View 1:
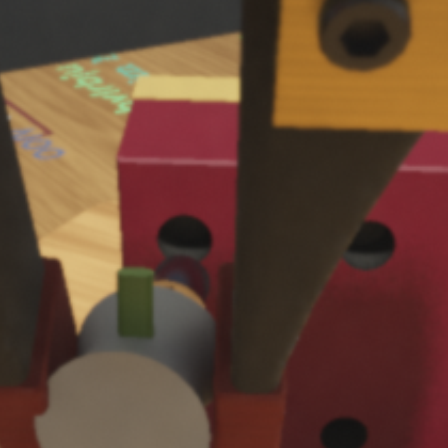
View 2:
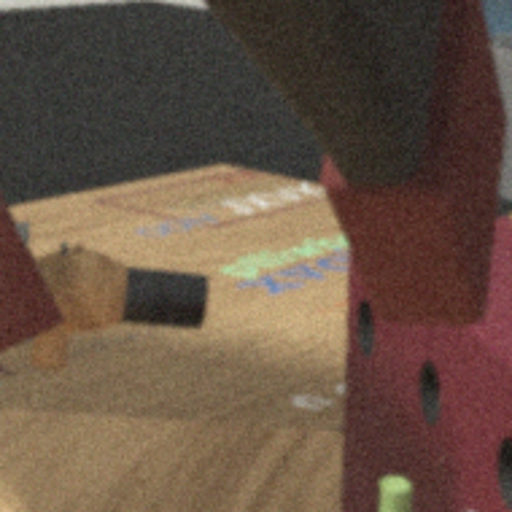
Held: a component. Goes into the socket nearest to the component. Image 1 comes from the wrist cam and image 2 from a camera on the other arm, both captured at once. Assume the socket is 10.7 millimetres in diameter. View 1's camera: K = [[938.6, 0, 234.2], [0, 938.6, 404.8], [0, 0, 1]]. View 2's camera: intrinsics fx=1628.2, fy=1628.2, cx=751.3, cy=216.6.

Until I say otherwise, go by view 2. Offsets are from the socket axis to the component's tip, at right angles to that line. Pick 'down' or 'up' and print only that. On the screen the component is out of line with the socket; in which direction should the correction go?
down
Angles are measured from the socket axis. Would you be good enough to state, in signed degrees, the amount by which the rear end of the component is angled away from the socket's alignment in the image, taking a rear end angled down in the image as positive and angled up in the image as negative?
-9.3°
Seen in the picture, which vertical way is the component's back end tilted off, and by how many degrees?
Up, 9.3°
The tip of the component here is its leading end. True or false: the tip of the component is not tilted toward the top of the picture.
True
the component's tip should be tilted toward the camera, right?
no
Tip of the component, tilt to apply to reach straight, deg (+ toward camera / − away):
-2.2°
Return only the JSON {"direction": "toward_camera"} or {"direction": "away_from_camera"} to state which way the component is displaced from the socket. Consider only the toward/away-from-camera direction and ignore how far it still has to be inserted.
{"direction": "toward_camera"}
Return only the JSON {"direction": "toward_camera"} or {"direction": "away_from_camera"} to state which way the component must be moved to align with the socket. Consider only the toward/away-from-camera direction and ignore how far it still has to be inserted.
{"direction": "away_from_camera"}
